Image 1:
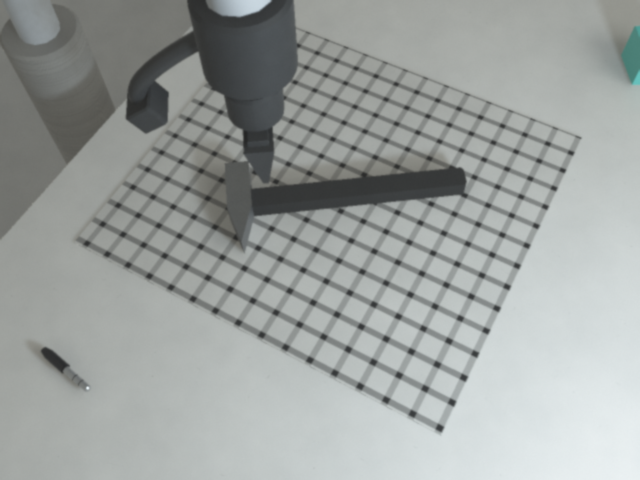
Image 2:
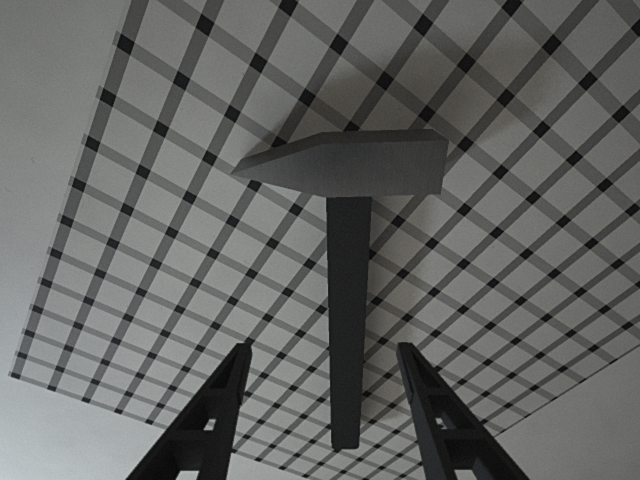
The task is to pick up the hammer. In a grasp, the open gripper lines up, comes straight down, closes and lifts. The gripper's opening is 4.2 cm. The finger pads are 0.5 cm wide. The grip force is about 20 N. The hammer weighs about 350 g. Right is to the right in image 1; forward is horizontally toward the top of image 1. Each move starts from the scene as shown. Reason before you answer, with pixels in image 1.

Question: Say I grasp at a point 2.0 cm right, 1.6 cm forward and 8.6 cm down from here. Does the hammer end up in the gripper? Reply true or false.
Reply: Open fingertips: (292, 181) and (295, 217)
Their height above the table: 0.6 cm
Way in: clear.
The fingers overlap it by 1.1 cm from their tips.
Width at the pads: 2.0 cm
Once gripped, the pads press on it head-on.
Weight: about 350 g
Center of mass: (255, 198), 3.7 cm horizontally from the middle of where it's gripped
The pads can hold that.
Answer: true

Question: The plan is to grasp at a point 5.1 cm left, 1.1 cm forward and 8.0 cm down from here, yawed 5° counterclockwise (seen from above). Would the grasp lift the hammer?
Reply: Open fingertips: (218, 183) and (222, 218)
Their height above the table: 1.2 cm
Way in: clear.
Between the pads: nothing. They close 0.4 cm to the side of it.
Answer: No

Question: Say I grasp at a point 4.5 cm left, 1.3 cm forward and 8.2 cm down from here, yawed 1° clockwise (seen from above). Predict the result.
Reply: Open fingertips: (226, 182) and (226, 218)
Their height above the table: 1.0 cm
Way in: a finger hits the hammer at (225, 174).
Answer: A finger hits the hammer on the way in.
